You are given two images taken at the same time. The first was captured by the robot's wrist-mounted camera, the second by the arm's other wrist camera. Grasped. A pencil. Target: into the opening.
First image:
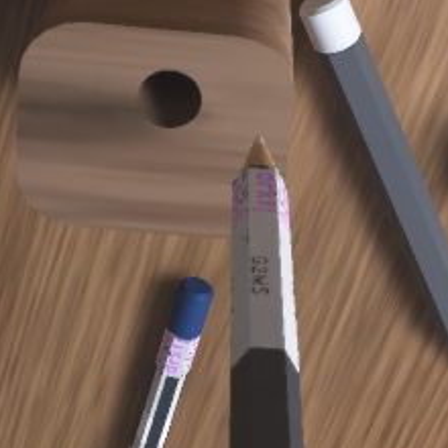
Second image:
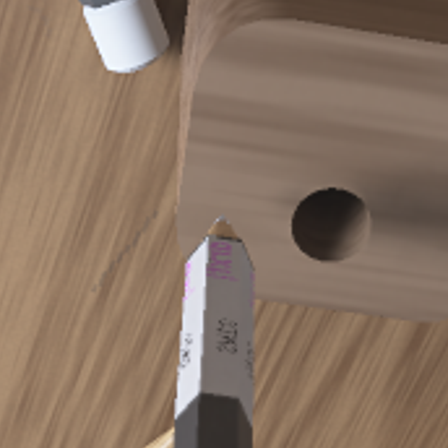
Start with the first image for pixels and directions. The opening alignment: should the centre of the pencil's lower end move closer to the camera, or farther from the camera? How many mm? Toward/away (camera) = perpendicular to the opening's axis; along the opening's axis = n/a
2.0 mm closer
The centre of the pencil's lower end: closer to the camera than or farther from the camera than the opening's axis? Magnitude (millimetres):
2.0 mm farther
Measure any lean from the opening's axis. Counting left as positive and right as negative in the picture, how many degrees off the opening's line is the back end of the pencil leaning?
-1.7°
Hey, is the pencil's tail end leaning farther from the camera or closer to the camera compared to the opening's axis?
Farther
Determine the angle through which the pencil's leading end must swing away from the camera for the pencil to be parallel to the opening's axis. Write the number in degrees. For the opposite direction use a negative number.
3.0
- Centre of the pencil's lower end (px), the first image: [258, 137]
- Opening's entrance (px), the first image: [169, 99]
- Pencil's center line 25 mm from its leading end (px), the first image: [260, 230]
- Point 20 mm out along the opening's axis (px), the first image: [158, 159]
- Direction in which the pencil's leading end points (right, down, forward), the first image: [-0.04, -0.41, 0.91]
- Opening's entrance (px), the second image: [331, 225]
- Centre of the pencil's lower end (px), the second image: [222, 218]
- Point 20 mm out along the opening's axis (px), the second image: [339, 300]
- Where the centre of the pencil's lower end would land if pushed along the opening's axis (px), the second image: [222, 195]
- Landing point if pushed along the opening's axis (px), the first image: [258, 118]
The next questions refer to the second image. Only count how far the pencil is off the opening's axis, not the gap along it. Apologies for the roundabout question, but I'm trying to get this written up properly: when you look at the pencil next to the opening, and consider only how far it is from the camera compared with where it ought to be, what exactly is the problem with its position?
It's too close to the camera
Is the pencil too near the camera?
Yes
